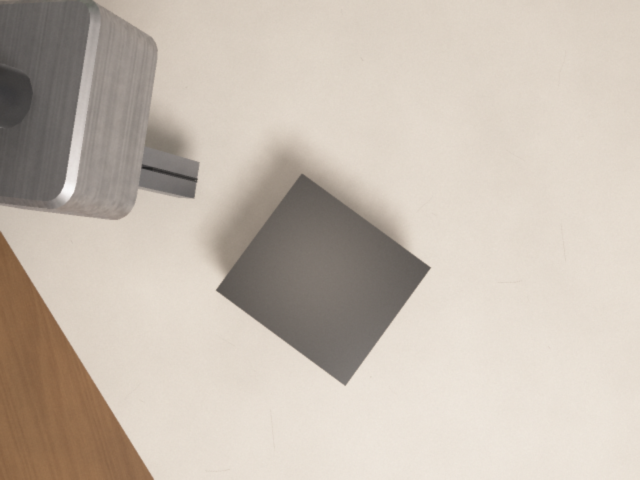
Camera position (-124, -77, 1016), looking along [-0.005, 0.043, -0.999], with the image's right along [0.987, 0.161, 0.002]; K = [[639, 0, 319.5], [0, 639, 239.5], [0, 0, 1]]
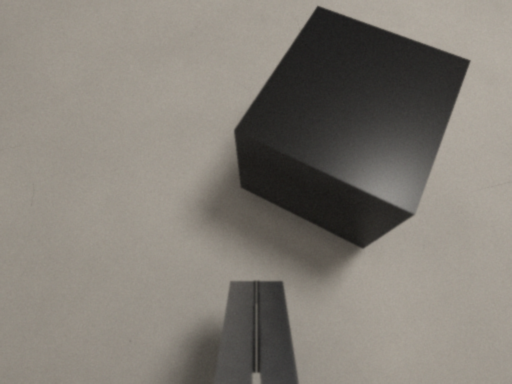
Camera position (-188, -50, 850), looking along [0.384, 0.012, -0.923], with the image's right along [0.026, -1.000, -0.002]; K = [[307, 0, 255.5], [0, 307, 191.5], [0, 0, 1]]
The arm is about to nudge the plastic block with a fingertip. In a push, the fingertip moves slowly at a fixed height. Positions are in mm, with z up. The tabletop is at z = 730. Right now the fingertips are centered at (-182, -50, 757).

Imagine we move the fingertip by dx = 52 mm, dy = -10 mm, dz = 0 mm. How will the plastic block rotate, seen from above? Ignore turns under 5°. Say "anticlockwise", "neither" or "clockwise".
clockwise

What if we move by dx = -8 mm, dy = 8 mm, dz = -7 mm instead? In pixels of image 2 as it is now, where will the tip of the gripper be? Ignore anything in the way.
(227, 323)

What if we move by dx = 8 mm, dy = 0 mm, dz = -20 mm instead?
(257, 275)

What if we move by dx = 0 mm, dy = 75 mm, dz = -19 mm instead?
(42, 293)

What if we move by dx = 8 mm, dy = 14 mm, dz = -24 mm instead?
(219, 275)

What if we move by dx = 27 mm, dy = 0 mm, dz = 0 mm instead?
(258, 206)

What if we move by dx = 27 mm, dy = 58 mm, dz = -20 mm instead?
(109, 222)
